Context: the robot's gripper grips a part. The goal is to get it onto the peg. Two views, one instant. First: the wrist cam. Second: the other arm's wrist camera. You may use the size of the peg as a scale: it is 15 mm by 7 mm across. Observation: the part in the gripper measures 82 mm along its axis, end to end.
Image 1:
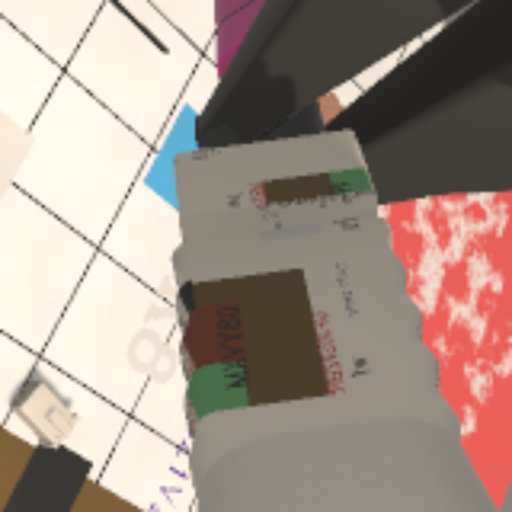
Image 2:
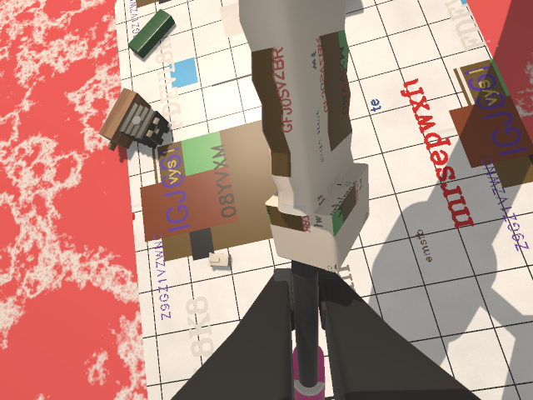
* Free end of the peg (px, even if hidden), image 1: [285, 192]
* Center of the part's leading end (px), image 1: [268, 191]
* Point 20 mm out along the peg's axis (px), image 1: [296, 267]
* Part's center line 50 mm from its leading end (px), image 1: [328, 468]
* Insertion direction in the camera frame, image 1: [-0.04, -0.57, 0.82]
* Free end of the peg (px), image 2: [304, 258]
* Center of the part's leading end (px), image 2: [325, 234]
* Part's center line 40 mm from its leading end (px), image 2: [305, 63]
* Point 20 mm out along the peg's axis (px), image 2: [302, 193]
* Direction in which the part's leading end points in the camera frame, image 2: [0.19, 0.85, 0.48]
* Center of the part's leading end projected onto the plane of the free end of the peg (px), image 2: [324, 258]
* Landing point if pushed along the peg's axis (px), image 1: [265, 163]
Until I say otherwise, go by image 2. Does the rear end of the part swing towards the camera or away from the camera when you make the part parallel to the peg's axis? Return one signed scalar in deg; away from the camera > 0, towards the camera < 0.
1
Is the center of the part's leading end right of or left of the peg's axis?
Right
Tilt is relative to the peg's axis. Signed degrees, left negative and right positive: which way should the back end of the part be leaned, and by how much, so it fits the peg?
+6°
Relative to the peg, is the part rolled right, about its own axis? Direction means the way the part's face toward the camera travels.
No
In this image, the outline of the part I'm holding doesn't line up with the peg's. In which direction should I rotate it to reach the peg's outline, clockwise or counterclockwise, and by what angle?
Counterclockwise, 26°.
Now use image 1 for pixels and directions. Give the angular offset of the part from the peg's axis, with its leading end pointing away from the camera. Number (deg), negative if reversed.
-5
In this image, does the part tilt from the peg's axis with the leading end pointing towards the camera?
Yes
